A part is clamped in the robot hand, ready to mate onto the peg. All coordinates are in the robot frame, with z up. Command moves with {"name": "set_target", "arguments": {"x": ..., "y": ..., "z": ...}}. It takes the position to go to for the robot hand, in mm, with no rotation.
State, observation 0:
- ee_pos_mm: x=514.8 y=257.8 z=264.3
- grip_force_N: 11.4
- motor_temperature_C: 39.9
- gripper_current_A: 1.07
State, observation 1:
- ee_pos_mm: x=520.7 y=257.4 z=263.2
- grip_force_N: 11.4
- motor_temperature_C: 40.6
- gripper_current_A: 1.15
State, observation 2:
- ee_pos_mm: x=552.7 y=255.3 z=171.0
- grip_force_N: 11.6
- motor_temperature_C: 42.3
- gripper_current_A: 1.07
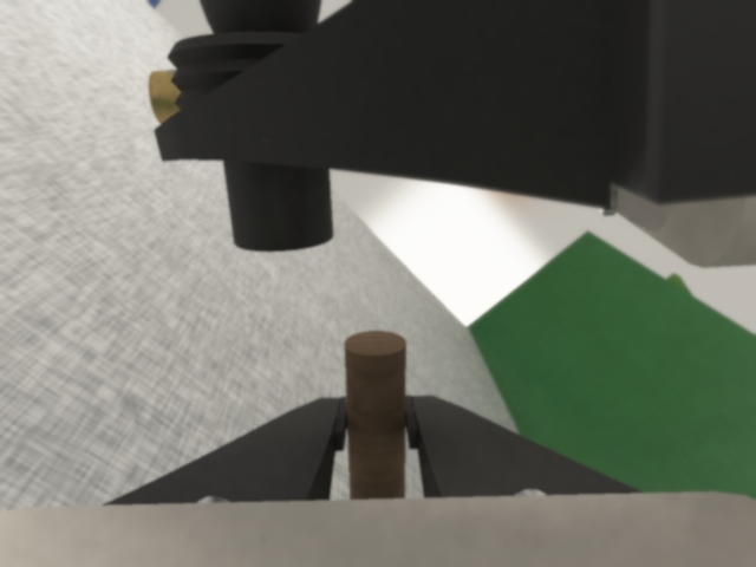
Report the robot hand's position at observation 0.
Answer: x=514.8 y=257.8 z=264.3
